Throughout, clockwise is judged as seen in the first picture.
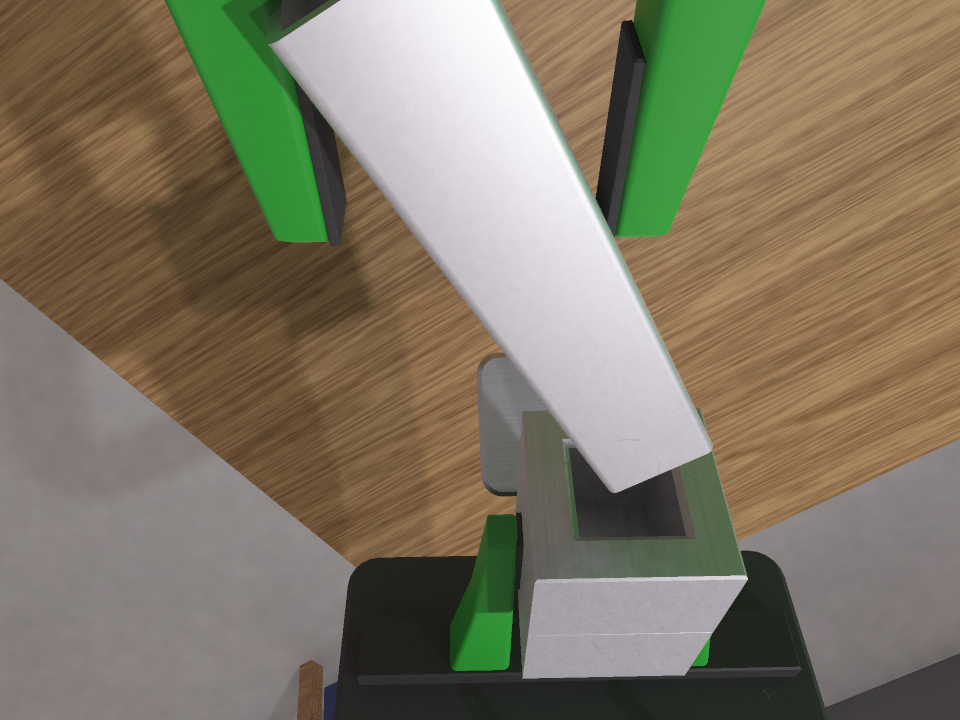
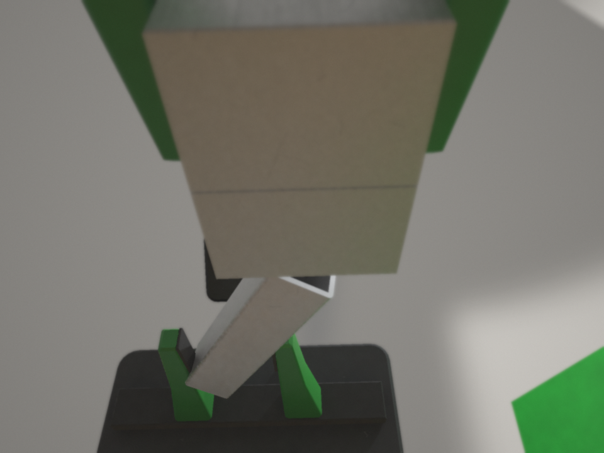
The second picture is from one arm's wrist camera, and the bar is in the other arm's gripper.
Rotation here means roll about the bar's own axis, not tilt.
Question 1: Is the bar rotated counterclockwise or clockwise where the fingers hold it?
Counterclockwise
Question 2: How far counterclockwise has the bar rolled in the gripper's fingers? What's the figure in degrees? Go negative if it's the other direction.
11
